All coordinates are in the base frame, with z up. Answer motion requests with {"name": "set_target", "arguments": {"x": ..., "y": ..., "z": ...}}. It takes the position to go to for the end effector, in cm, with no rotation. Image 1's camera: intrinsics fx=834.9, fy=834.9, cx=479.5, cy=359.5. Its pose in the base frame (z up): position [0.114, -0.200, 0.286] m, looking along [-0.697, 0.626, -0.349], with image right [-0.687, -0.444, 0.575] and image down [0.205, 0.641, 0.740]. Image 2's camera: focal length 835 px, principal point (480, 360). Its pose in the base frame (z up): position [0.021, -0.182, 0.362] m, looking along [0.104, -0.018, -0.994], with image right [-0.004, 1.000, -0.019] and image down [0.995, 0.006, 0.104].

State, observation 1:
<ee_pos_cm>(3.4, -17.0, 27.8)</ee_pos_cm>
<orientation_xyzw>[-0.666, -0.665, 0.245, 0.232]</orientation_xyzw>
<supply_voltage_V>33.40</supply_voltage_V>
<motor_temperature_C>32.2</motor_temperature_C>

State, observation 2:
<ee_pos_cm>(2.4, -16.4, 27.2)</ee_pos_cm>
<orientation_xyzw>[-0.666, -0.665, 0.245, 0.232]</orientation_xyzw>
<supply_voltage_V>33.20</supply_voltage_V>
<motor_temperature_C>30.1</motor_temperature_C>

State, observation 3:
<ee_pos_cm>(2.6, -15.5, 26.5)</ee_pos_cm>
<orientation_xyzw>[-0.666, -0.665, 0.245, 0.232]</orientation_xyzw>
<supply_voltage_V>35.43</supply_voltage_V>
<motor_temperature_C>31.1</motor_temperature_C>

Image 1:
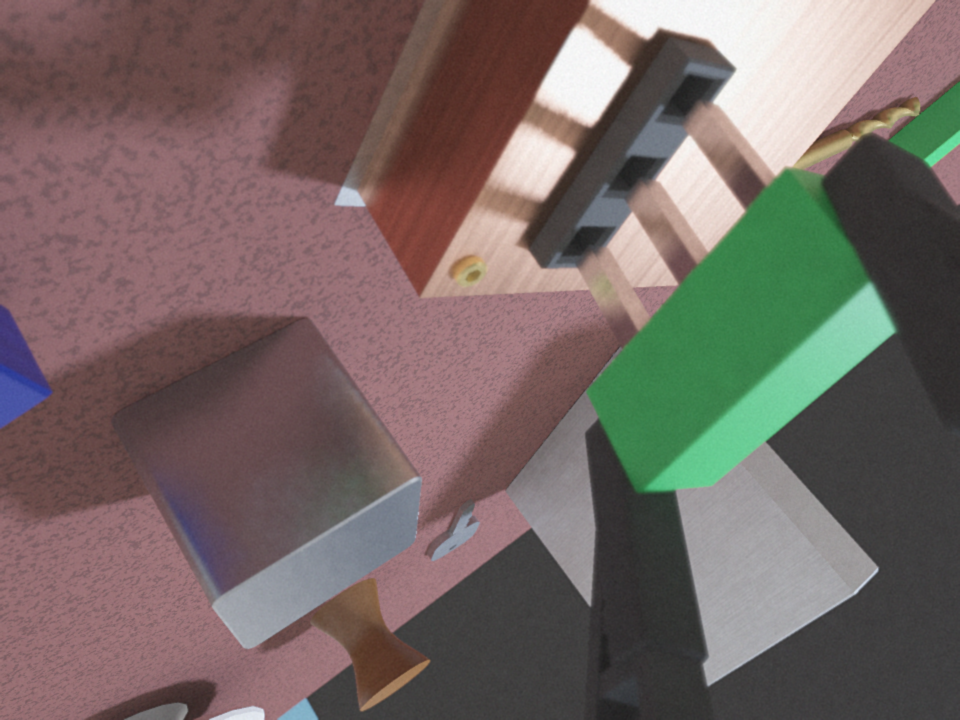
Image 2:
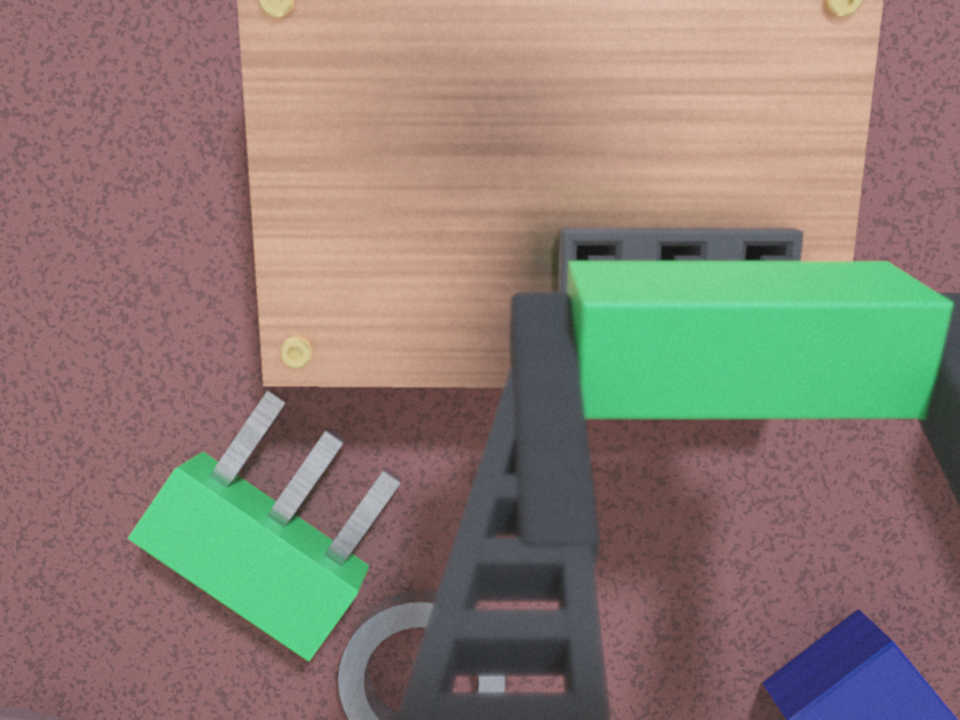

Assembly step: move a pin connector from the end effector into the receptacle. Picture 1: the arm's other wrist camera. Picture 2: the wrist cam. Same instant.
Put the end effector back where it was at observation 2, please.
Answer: {"name": "set_target", "arguments": {"x": 2.4, "y": -16.4, "z": 27.2}}
